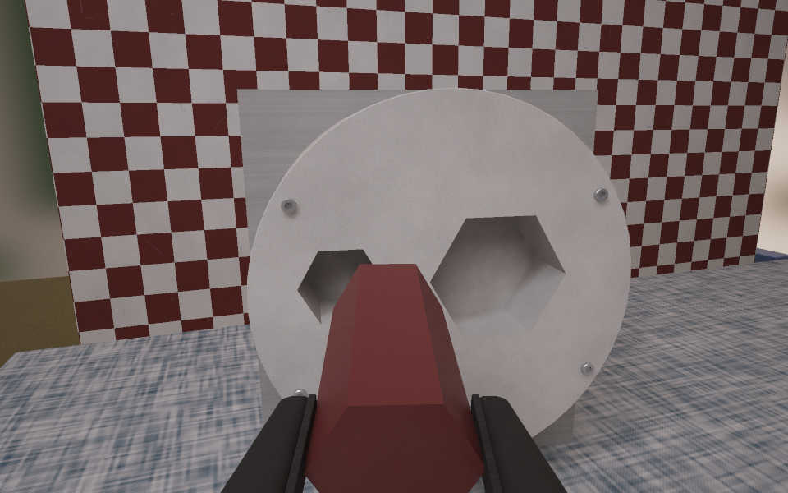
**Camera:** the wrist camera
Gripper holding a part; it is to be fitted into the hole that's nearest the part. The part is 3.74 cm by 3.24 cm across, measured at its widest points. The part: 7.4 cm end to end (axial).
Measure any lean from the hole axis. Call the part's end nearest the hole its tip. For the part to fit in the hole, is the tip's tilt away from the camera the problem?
No
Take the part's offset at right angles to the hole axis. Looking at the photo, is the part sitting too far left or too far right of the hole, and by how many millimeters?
Too far right, 14 mm
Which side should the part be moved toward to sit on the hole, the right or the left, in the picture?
left
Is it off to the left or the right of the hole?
right
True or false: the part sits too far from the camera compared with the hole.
False
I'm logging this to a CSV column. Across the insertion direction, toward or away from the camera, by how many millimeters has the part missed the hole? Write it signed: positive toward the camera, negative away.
2
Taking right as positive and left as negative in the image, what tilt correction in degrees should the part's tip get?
-9°
